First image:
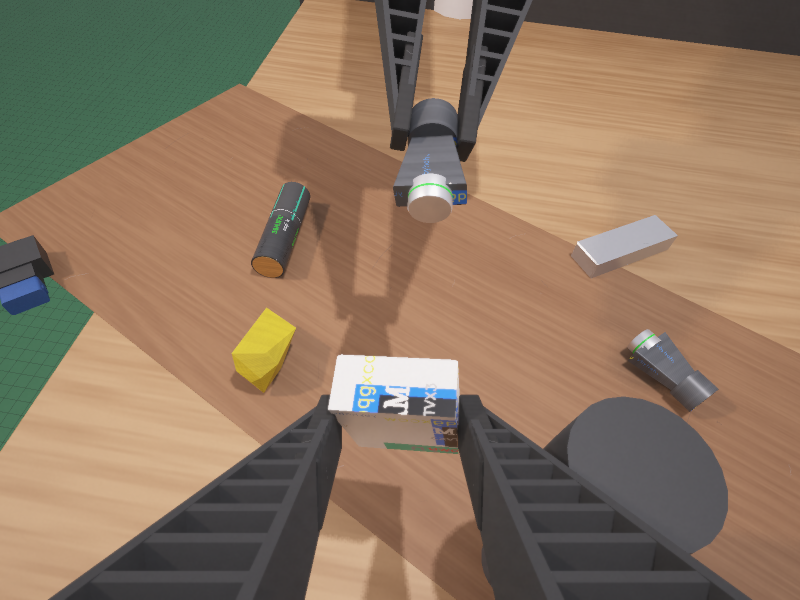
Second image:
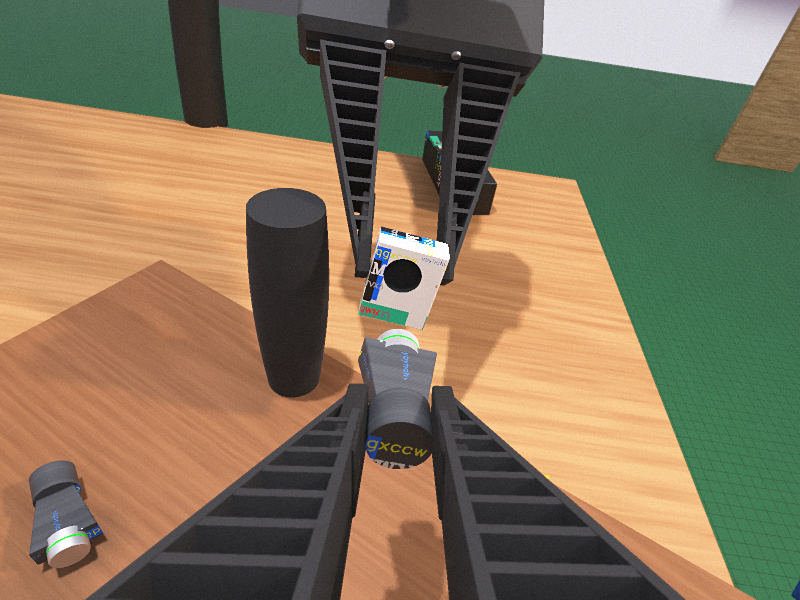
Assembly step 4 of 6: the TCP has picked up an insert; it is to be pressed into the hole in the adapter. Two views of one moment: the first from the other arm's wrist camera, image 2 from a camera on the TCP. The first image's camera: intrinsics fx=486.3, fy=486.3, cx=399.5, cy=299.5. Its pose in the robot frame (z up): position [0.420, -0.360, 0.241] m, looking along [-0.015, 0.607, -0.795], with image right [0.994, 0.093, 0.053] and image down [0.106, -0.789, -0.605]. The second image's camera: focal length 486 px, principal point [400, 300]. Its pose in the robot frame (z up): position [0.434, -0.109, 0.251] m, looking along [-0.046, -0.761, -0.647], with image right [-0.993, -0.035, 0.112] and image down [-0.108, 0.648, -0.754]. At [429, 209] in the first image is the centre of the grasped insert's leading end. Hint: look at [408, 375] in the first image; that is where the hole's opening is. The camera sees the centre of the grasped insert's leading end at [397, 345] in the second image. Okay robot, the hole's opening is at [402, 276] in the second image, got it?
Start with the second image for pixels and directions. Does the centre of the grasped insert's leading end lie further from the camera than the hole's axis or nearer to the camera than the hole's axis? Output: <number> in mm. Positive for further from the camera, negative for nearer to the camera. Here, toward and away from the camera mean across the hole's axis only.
-4.9
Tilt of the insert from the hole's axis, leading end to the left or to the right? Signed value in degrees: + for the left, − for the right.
2
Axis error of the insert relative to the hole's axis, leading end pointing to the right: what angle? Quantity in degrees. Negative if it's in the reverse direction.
-2
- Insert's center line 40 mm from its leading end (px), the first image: [432, 128]
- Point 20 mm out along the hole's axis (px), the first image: [414, 316]
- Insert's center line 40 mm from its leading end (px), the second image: [399, 430]
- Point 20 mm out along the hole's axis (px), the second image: [402, 298]
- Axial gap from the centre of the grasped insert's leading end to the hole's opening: 59.9 mm
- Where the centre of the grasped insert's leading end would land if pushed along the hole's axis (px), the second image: [400, 266]
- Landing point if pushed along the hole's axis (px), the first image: [415, 370]
